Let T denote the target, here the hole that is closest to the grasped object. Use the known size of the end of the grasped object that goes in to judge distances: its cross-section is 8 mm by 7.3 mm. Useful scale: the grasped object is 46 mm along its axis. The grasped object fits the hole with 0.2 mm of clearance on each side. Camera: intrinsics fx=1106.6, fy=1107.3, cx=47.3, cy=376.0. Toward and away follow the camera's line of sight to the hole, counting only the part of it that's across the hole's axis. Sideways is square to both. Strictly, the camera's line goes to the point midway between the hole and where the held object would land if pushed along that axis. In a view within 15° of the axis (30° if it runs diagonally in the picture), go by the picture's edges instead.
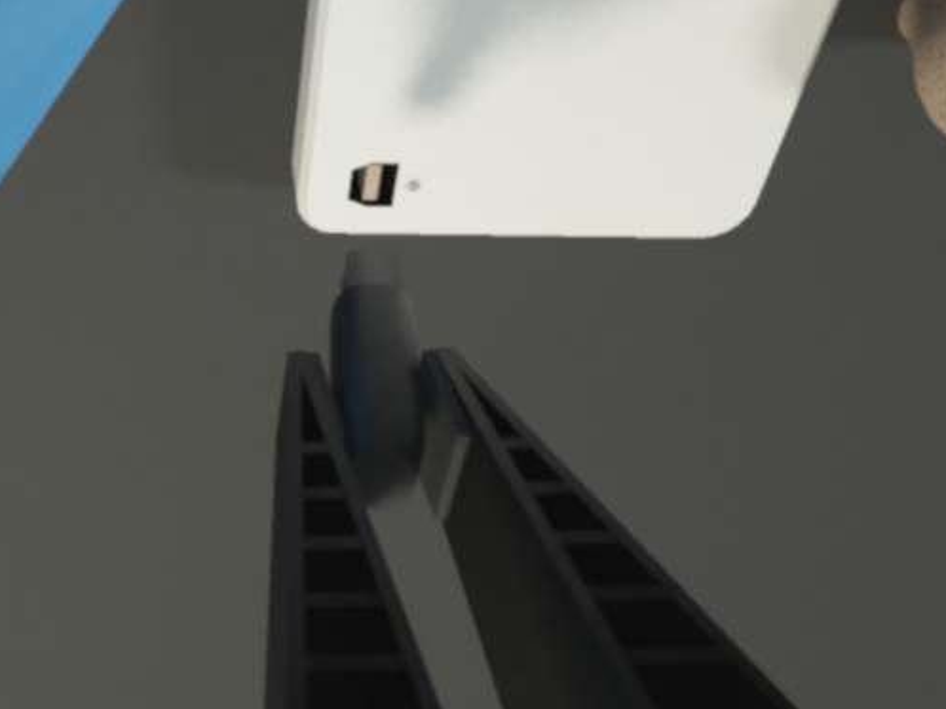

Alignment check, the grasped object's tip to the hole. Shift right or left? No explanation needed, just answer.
right
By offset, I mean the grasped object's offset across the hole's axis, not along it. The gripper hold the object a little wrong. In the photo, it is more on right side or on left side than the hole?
Left side
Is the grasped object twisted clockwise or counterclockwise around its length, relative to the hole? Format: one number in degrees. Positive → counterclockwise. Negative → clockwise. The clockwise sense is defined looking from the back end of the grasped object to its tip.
-1
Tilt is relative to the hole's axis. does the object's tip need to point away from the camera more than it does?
no
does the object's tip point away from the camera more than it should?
yes
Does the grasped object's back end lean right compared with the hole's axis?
no
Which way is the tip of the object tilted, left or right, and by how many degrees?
Right, 5 degrees
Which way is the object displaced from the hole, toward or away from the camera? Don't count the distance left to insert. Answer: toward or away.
toward
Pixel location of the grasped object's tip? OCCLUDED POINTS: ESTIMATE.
(369, 269)
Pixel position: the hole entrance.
(372, 184)
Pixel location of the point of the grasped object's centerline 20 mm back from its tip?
(372, 349)
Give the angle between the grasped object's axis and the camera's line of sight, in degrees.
33°
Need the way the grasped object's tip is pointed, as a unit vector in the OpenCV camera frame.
[0.20, -0.61, 0.76]
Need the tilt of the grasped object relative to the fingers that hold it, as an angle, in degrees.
12°
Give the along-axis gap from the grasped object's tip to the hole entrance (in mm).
26.1 mm
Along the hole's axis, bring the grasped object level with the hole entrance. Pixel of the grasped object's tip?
(350, 180)
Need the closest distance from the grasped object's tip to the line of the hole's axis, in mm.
3.8 mm
